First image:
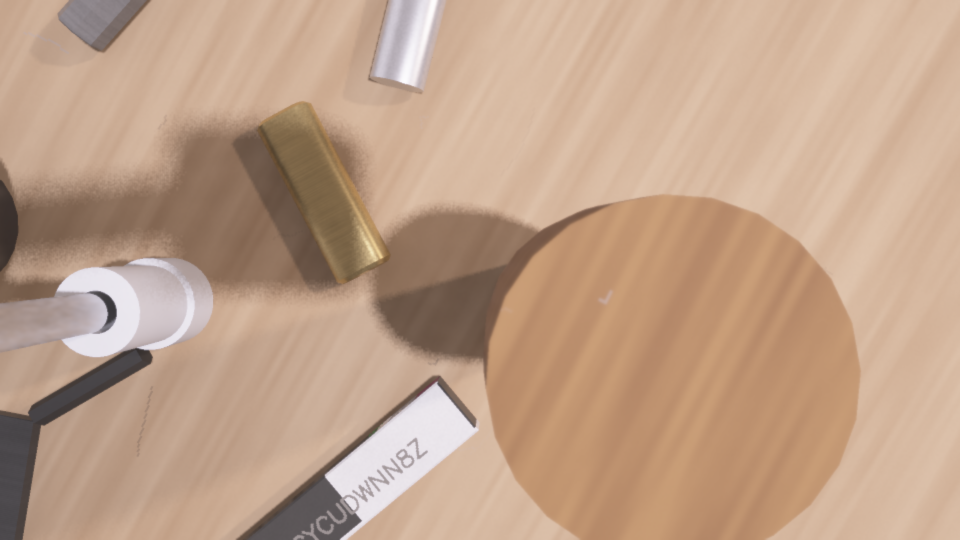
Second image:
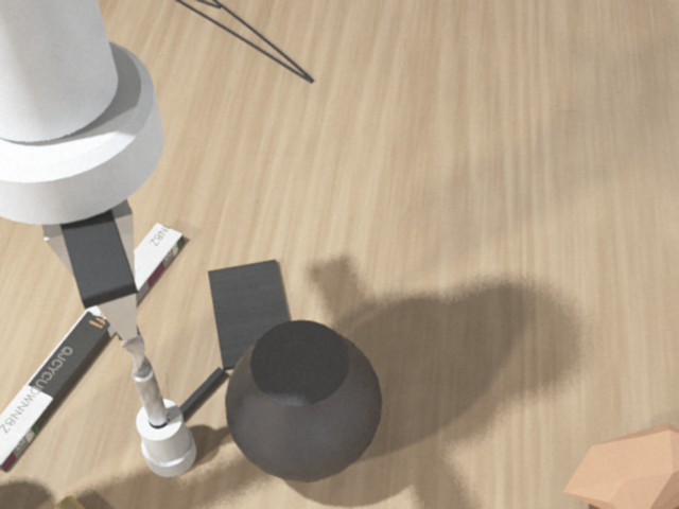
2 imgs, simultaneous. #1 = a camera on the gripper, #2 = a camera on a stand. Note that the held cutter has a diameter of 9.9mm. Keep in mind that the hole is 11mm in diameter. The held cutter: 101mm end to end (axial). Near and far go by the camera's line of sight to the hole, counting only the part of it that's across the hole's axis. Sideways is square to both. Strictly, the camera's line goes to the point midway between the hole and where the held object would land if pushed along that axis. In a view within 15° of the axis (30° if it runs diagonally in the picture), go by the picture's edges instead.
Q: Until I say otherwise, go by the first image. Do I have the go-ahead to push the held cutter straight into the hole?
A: Yes. It's lined up and straight, so guide it straight in.
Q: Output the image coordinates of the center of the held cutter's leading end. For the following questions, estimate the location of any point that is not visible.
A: (90, 313)
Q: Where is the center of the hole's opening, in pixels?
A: (95, 312)
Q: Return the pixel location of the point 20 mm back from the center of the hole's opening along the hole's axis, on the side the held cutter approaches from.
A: (42, 320)
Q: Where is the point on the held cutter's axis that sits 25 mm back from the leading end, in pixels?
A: (18, 324)
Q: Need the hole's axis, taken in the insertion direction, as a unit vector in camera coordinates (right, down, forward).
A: [0.03, -0.03, 1.00]
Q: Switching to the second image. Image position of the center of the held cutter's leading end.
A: (158, 417)
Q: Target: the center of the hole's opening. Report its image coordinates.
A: (159, 419)
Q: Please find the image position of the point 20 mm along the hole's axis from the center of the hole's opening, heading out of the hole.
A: (152, 400)
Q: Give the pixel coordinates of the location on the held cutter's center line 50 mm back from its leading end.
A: (140, 365)
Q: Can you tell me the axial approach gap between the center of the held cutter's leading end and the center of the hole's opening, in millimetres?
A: 2.4 mm
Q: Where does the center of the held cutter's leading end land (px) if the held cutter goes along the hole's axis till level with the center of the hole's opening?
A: (159, 419)
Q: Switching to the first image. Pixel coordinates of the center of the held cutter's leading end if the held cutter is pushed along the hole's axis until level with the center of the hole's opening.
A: (95, 312)
